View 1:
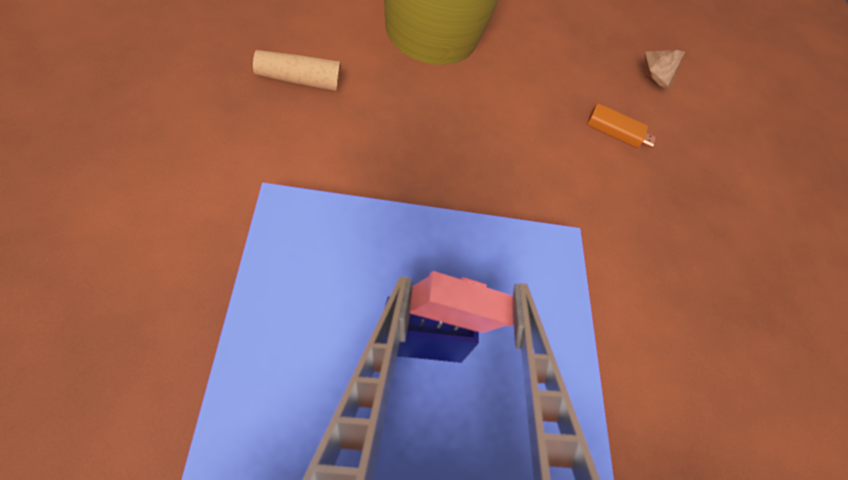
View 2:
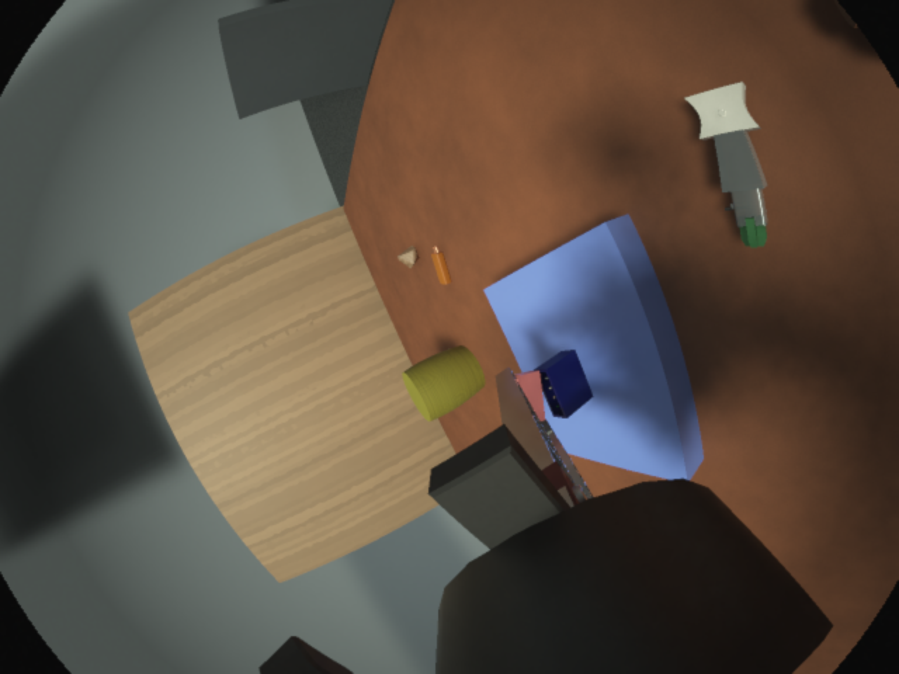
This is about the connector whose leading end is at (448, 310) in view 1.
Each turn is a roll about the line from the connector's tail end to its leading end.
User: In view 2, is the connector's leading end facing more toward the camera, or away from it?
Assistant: Away
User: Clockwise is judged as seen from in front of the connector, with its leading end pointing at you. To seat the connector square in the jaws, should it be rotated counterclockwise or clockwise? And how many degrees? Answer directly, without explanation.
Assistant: Clockwise, 2.7°
